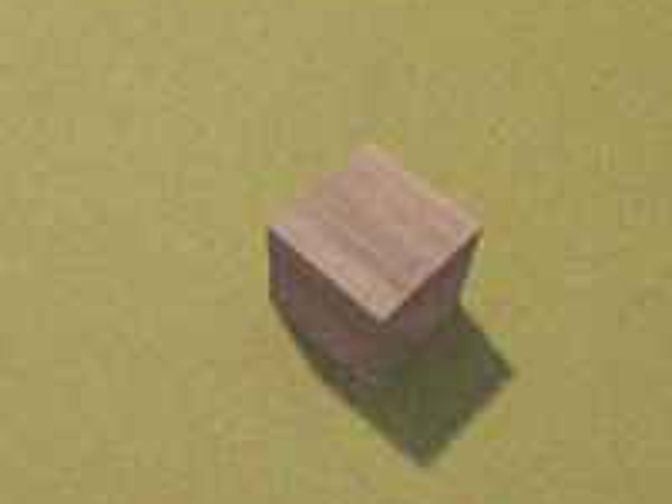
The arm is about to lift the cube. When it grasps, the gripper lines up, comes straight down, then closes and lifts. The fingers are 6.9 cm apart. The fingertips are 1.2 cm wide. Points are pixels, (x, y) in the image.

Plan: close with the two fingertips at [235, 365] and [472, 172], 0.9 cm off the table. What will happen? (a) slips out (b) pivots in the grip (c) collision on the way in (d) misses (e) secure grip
e
